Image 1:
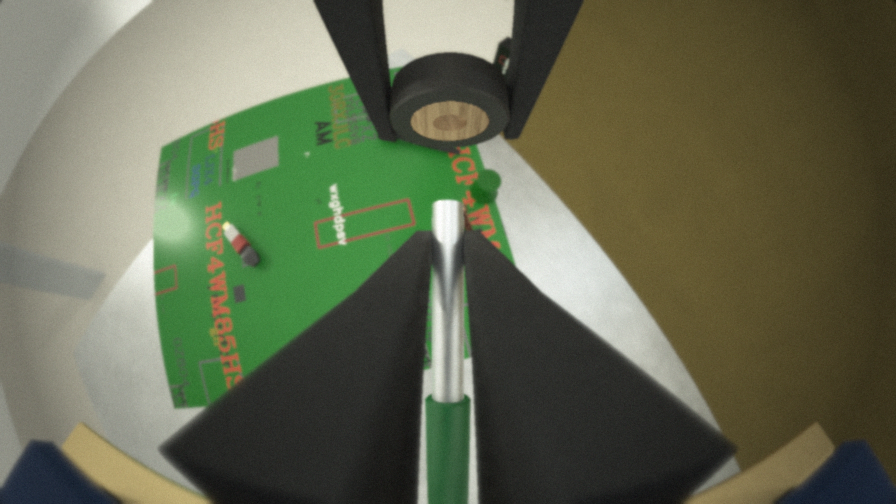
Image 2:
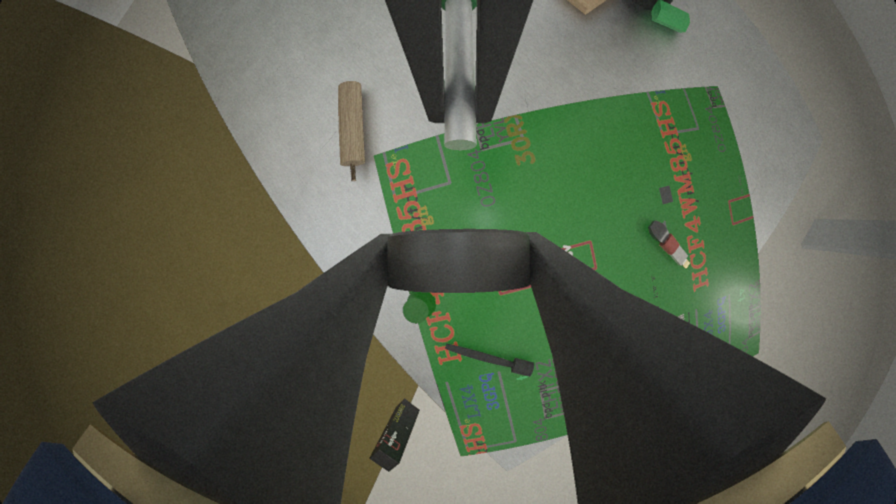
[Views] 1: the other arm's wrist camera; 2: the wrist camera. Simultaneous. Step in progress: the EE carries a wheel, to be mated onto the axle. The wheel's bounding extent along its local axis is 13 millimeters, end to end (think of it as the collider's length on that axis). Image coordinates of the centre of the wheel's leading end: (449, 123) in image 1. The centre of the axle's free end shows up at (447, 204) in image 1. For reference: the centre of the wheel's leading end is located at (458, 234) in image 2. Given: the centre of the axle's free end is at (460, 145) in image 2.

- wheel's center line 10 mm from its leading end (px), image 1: (449, 97)
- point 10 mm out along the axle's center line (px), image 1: (447, 173)
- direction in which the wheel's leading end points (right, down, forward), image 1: [0.01, 0.99, -0.13]
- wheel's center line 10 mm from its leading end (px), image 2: (458, 271)
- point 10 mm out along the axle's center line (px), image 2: (460, 178)
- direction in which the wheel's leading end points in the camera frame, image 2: [-0.01, -1.00, 0.01]
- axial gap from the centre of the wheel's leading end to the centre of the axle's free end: 26.1 mm
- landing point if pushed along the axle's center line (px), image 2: (458, 141)
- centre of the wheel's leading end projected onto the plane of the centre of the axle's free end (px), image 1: (450, 202)

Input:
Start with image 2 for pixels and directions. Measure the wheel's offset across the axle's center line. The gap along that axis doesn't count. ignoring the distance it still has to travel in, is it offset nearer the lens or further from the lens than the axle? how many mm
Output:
nearer the lens, 2.9 mm

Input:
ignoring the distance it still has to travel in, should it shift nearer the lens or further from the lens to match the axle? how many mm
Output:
further from the lens, 2.9 mm

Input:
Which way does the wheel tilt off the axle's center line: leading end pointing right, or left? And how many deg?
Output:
left, 0.8 deg
